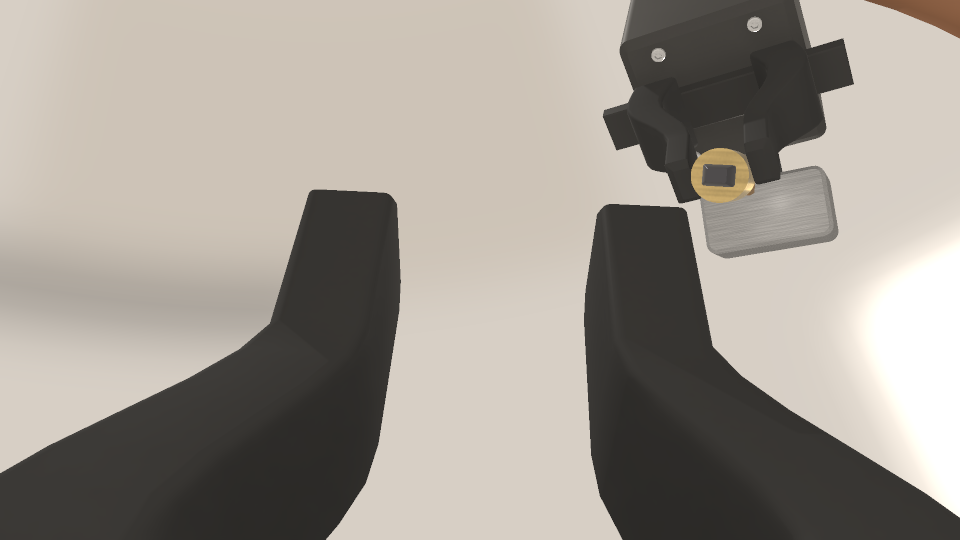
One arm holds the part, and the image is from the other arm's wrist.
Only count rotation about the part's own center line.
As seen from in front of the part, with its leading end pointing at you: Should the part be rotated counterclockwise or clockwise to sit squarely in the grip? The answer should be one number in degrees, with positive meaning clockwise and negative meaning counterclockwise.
-18
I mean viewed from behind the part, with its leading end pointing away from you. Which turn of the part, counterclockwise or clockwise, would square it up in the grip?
Clockwise
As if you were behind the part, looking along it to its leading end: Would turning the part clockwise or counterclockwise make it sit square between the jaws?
Clockwise
